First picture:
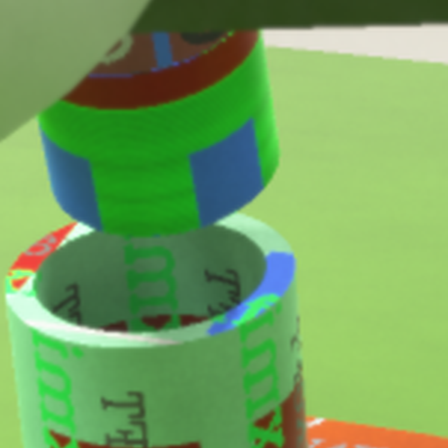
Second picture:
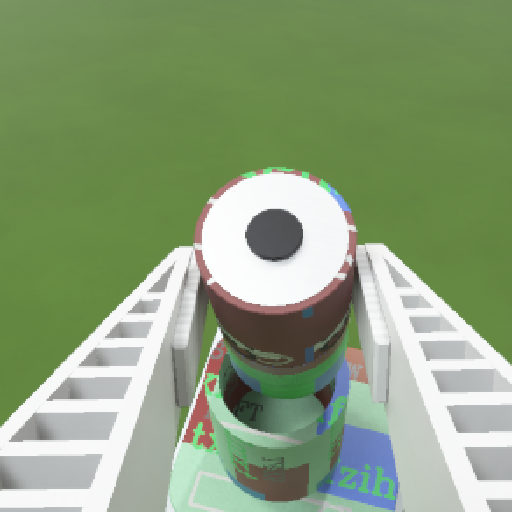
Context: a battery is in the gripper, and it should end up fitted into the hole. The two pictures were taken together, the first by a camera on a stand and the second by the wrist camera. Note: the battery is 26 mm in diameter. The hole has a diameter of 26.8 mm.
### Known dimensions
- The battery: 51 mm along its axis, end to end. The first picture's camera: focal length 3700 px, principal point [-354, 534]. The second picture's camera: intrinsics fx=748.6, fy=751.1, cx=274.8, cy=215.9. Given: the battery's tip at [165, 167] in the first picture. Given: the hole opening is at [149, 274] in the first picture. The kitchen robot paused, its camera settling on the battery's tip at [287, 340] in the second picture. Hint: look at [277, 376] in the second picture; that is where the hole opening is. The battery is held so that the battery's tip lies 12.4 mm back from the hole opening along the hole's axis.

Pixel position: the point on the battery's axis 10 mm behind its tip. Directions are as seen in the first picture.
[152, 96]
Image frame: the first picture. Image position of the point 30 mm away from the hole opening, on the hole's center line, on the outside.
[126, 37]
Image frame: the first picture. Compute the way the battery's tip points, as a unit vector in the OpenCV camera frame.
[0.23, 0.73, 0.64]
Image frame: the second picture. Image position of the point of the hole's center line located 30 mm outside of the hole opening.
[274, 308]
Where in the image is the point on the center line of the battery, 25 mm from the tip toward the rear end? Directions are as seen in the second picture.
[282, 296]
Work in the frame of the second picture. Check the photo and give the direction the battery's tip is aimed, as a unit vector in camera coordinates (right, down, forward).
[0.05, 0.47, 0.88]
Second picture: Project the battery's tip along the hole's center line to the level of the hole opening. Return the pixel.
[287, 366]
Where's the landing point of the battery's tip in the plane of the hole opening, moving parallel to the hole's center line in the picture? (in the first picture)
[173, 262]
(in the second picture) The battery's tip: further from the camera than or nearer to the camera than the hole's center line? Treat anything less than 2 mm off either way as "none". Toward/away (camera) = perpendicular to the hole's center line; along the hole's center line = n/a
further
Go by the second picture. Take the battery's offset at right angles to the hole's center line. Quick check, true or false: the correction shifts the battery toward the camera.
True
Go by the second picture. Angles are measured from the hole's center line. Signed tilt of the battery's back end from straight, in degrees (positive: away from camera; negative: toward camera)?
-10°
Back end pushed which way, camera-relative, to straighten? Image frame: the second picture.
Away from the camera.
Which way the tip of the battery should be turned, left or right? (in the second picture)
It should be turned to the left.
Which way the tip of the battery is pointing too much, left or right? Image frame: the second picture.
It points too much to the right.
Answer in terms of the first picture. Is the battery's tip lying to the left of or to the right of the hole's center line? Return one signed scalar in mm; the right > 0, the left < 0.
2.9
